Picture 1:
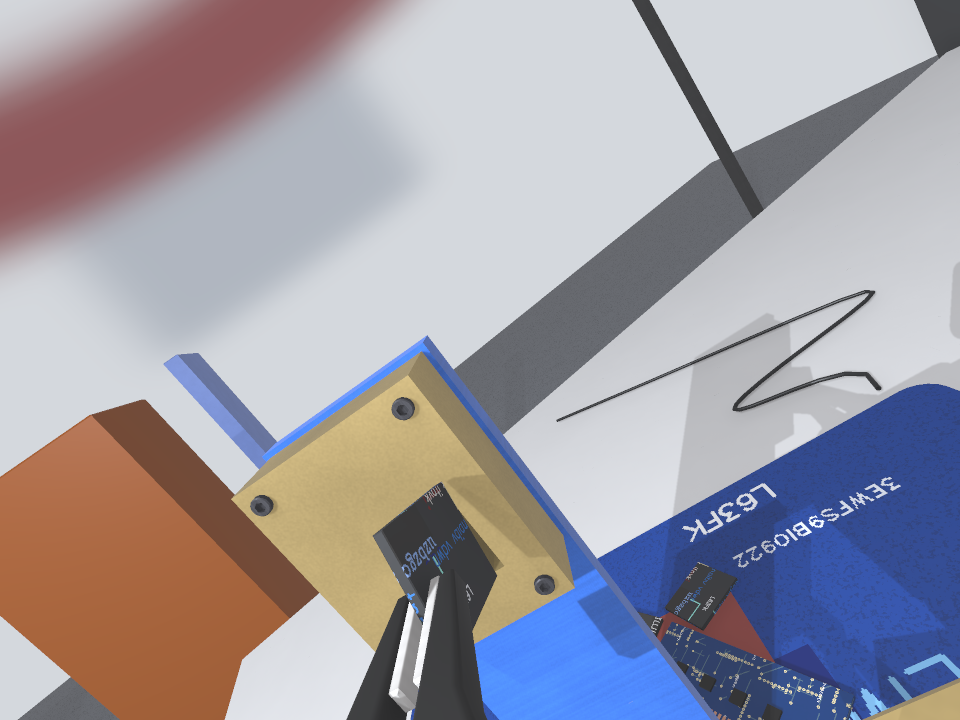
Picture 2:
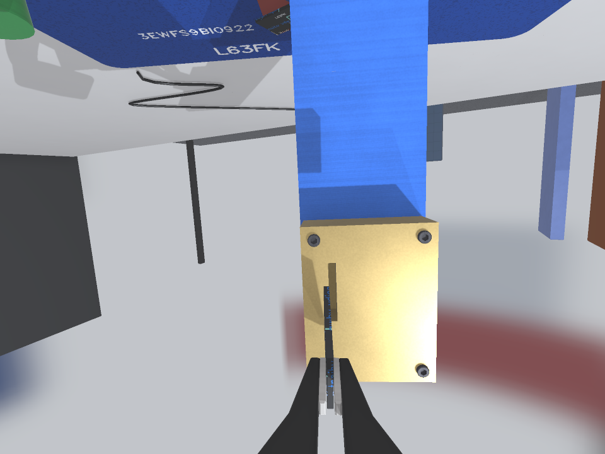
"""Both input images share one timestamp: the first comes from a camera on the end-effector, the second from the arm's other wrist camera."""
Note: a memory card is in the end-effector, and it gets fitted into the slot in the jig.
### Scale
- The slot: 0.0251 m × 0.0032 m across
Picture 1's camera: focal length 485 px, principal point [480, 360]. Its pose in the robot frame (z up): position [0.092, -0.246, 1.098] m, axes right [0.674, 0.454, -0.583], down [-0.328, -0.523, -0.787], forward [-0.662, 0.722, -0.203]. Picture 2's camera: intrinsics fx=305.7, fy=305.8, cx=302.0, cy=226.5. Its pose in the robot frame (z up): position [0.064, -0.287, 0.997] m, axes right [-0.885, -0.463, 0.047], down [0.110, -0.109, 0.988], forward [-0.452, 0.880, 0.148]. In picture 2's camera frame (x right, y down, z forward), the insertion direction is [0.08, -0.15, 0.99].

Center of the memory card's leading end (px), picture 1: [465, 529]
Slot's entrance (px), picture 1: [469, 532]
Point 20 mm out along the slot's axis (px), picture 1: [464, 593]
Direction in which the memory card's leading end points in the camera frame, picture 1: [0.23, -0.01, 0.97]
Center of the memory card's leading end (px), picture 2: [326, 310]
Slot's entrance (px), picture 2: [332, 292]
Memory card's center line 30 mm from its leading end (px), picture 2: [329, 378]
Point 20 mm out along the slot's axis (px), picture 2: [334, 313]
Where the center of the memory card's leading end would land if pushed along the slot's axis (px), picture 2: [326, 303]
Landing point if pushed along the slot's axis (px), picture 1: [467, 513]
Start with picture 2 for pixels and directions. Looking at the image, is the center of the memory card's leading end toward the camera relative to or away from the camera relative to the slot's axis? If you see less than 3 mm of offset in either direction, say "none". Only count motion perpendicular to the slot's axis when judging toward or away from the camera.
Away
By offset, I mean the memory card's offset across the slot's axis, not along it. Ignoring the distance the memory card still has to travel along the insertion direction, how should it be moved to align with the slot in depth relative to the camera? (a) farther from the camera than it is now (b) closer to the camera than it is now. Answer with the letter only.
b
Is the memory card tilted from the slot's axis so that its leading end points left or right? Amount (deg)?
Left, 1°
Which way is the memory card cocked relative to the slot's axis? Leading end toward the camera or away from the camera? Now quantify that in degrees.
Toward, 19°
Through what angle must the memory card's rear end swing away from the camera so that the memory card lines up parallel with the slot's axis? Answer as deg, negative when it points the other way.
-19
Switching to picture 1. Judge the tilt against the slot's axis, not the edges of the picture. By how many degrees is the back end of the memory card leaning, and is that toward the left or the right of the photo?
13°, toward the left.
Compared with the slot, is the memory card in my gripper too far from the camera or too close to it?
It's too close to the camera.
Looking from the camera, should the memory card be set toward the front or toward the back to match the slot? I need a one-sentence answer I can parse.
It should be set toward the back.
